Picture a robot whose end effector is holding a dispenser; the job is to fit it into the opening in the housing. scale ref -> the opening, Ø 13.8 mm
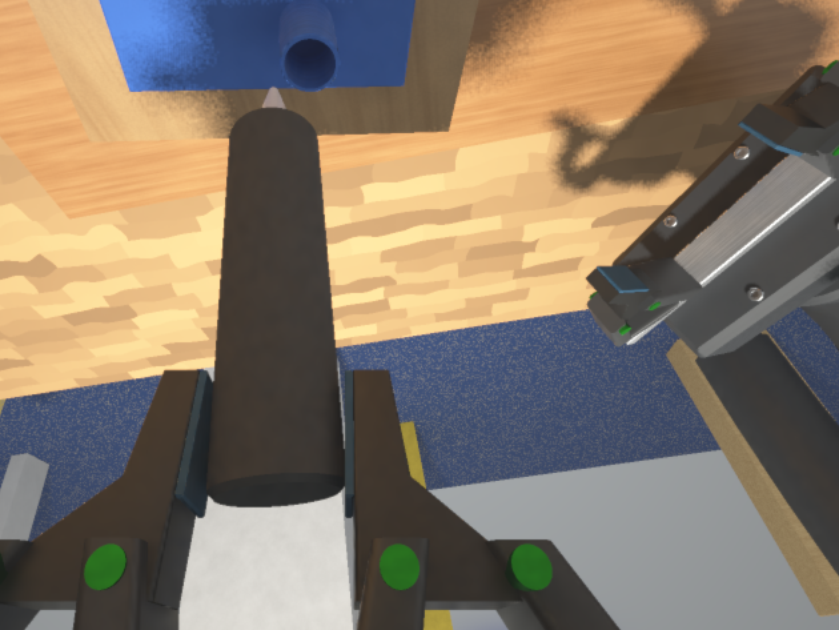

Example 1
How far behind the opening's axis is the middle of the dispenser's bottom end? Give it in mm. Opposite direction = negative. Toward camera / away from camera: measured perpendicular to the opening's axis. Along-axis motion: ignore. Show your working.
Tip at (273, 91), opening at (310, 64)
Gap along the axis ≈ 11.5 mm
Pushed straight in, it lands at (273, 68)
Its miss has a component of 3.3 px away from the viewer
Scale that way ≈ 3.61 px/mm
Offset = 3.3 / 3.61 = 0.9 mm
Final answer: 0.9
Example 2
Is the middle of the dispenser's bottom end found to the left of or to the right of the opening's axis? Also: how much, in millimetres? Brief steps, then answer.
Tip at (273, 91), opening at (310, 64)
Gap along the axis ≈ 11.5 mm
Pushed straight in, it lands at (273, 68)
Its miss has a component of 36.7 px to the left
Scale that way ≈ 3.74 px/mm
Offset = 36.7 / 3.74 = 9.8 mm
Final answer: left, 9.8 mm
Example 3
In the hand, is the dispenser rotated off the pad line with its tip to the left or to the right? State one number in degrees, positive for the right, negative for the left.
-5
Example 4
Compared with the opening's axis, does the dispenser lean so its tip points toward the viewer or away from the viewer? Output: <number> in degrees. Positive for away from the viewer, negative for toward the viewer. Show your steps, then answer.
If it were straight, the dispenser would be seen about 30° from end-on
It's seen about 35° from end-on
Its tail end leans 35 - 30 = 5° away from the viewer, so its tip points toward the viewer
Final answer: -5
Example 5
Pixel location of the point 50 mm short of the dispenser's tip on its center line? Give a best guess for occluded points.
(275, 248)
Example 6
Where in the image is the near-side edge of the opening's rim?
(309, 38)
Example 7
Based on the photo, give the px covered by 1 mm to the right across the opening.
3.7
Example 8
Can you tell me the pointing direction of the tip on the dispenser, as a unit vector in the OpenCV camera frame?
[-0.09, -0.83, 0.55]
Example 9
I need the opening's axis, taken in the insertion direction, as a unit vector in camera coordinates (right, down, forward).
[-0.09, -0.77, 0.63]
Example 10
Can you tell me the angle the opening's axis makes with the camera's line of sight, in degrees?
27 degrees
